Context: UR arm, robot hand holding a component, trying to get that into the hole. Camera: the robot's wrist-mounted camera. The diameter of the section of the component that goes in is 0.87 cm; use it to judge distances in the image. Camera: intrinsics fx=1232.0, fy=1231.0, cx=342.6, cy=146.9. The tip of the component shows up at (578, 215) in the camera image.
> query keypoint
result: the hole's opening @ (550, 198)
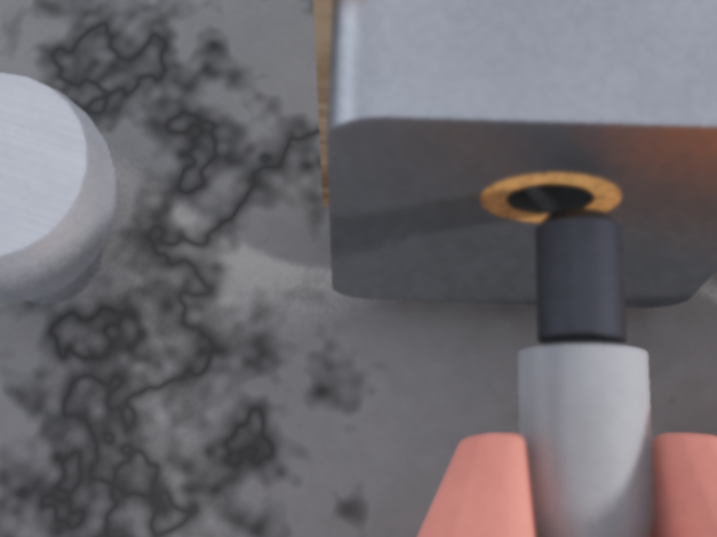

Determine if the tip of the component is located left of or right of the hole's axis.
right
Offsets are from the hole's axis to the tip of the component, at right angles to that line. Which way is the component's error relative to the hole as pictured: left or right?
Right
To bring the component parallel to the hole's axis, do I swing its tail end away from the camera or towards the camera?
towards
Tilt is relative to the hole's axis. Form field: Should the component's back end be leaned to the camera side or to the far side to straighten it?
The back end should be leaned 5° to the camera side.
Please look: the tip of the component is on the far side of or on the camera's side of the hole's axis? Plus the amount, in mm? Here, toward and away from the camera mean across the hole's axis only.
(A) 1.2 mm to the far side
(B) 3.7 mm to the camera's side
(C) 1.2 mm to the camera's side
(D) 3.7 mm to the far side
C
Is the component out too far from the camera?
No
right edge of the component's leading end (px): (608, 215)
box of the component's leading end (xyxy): [547, 208, 608, 223]
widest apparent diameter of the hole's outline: 89 px
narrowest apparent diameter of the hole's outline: 31 px
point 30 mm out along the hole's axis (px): (560, 496)
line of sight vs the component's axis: 75 degrees
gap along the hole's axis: 2.4 mm
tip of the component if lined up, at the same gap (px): (550, 220)
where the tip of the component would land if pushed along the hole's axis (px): (577, 193)
